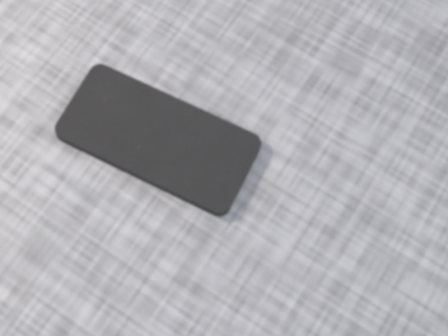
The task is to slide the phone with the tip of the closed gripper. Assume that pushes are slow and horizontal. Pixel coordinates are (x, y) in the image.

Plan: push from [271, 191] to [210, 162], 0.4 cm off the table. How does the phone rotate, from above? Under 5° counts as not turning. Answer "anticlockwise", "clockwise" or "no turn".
no turn
